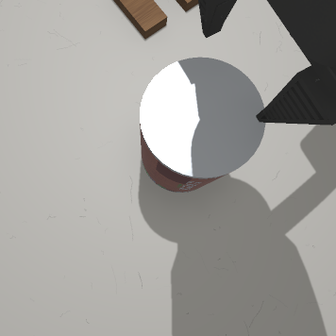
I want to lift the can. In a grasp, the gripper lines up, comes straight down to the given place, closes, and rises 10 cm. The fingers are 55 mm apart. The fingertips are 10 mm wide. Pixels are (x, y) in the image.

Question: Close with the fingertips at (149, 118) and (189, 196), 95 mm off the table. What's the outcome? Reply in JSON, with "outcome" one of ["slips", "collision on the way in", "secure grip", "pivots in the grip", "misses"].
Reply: {"outcome": "collision on the way in"}
